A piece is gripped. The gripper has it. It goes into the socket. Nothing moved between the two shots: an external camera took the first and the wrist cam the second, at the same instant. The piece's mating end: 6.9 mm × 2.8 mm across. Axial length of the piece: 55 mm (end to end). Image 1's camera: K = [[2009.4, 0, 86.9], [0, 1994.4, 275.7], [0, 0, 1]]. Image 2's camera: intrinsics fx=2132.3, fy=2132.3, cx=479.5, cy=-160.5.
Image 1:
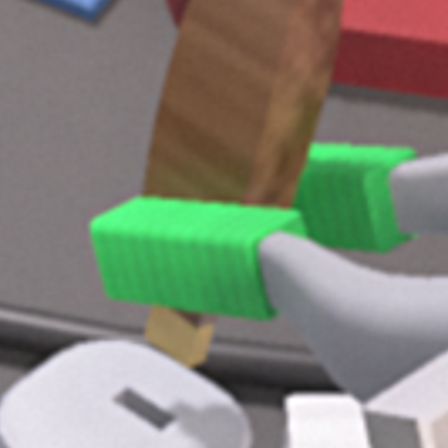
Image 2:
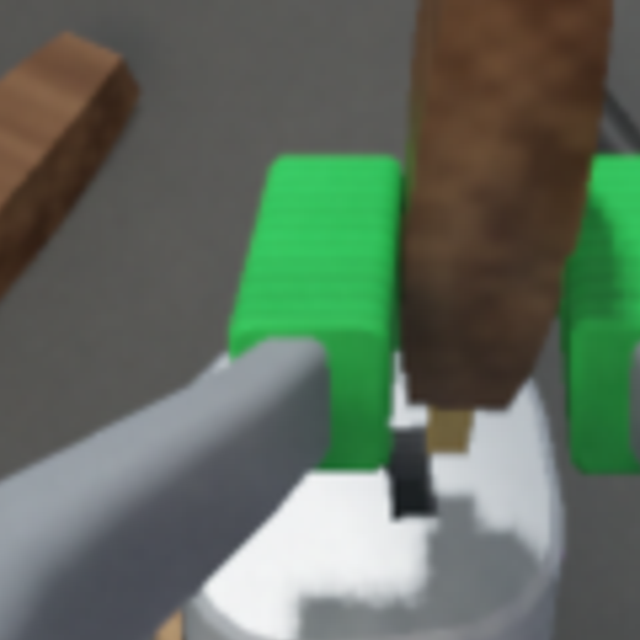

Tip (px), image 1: (173, 349)
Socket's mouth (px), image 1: (144, 408)
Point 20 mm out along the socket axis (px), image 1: (174, 273)
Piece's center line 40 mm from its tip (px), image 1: (256, 44)
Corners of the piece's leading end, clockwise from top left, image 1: (143, 337), (160, 329), (203, 361), (186, 370)
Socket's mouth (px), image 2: (408, 472)
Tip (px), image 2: (447, 412)
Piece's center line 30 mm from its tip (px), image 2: (495, 122)
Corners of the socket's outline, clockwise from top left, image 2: (379, 428), (426, 423), (439, 517), (390, 522)
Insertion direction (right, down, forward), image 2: [-0.04, 0.74, 0.67]
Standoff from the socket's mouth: 8.2 mm
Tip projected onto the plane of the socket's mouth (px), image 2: (443, 478)
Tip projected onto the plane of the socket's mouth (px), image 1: (161, 403)

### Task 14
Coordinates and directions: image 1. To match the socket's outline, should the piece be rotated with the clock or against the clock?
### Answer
against

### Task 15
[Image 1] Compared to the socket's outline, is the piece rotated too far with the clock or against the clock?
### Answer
with

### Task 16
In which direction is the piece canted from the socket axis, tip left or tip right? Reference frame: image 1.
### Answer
Left

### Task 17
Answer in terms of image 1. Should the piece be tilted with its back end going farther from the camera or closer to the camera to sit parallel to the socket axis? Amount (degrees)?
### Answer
Closer, 3°

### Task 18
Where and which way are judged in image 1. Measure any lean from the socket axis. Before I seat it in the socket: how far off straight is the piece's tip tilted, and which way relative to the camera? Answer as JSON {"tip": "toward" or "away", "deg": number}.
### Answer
{"tip": "toward", "deg": 3}

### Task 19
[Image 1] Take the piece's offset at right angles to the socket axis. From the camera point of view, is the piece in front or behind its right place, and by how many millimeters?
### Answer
Behind, 1.7 mm

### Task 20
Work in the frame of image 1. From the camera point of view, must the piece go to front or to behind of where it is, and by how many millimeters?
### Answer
To front, 1.7 mm

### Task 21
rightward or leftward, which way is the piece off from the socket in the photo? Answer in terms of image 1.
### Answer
rightward

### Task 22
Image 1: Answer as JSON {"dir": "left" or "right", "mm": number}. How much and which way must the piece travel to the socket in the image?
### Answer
{"dir": "left", "mm": 1.8}

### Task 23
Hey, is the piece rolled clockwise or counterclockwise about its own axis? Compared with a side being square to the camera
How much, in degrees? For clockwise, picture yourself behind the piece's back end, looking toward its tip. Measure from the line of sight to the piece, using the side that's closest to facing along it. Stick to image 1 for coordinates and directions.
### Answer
Clockwise, 35°
